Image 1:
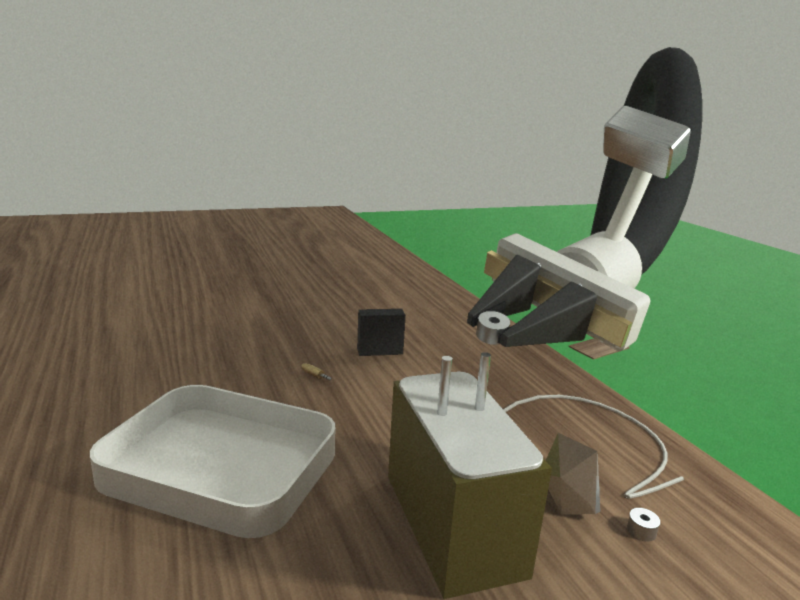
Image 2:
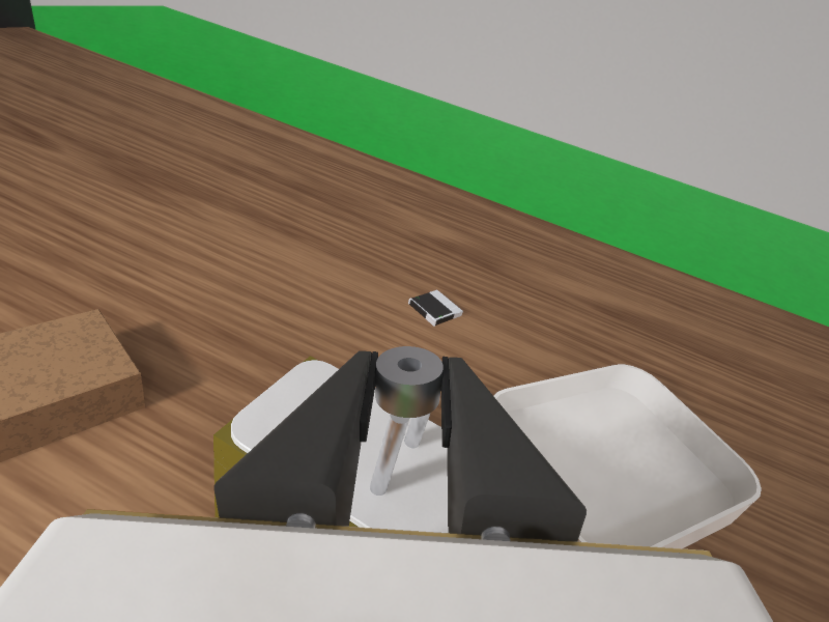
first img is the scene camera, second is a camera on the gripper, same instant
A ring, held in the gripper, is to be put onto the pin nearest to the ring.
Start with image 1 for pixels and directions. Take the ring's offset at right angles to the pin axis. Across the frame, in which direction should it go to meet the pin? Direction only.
left

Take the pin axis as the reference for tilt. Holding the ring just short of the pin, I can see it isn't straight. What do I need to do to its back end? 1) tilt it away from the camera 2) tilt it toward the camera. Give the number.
1

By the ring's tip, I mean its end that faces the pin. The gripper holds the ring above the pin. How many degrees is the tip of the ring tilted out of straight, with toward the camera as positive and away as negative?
-11°

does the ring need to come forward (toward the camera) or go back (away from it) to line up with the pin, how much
forward, 3 mm

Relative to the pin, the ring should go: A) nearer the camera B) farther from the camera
A

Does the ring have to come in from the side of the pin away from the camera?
Yes

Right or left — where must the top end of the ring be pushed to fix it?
It must be pushed to the left.

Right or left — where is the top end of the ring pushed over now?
It is pushed over to the right.
